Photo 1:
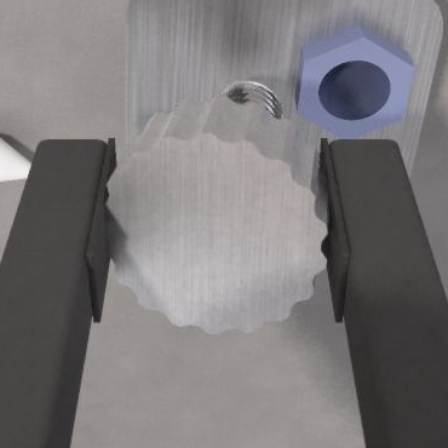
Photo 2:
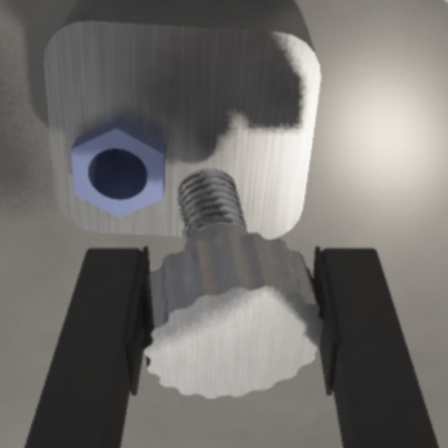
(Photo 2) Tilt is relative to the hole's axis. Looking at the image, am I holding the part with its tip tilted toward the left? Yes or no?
Yes

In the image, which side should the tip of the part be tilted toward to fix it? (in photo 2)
Right

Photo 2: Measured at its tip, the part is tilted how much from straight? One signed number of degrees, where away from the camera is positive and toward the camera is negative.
-8°

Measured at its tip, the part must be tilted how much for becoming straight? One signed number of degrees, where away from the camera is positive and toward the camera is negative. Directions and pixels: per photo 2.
+8°

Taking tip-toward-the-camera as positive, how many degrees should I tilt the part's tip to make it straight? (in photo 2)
-8 degrees

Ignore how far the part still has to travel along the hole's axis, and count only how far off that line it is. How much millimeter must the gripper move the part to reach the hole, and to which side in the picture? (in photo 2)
24.1 mm to the left

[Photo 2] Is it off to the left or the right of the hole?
right

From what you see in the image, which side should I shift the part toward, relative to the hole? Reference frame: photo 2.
The left

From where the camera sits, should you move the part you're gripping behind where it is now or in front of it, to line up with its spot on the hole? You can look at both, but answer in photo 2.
Behind
